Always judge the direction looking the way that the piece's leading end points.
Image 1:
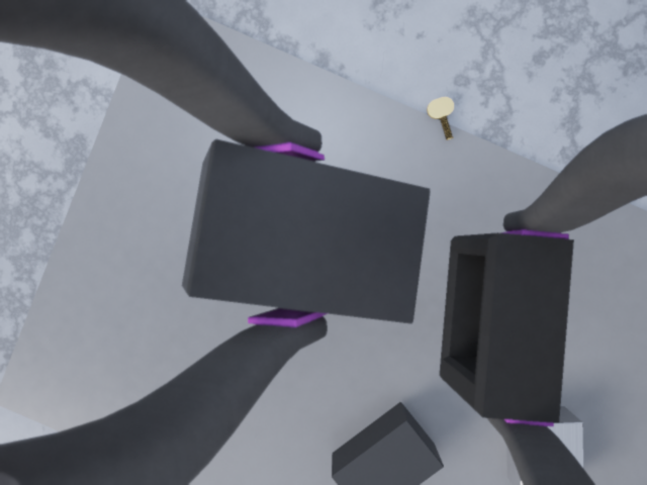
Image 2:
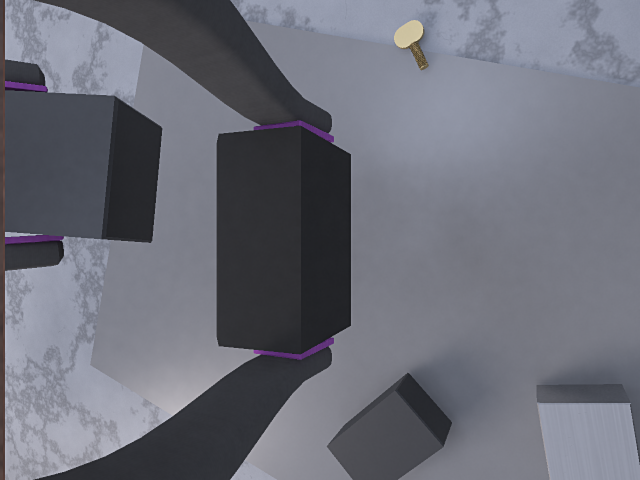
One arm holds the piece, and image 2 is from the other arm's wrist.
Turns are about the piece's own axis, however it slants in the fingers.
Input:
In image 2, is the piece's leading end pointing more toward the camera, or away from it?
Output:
Toward
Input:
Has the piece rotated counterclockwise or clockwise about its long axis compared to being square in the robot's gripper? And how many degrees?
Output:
2° counterclockwise
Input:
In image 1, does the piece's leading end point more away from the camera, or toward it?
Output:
Away
